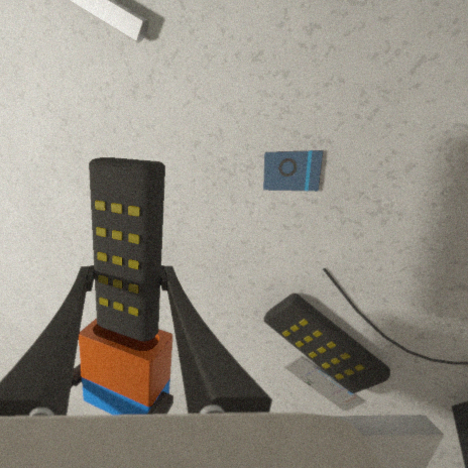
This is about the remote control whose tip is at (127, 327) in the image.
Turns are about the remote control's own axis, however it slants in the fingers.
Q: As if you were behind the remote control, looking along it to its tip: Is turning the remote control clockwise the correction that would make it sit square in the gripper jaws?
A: No

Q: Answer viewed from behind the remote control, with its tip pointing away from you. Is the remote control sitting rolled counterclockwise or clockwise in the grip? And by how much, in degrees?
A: Clockwise, 31°
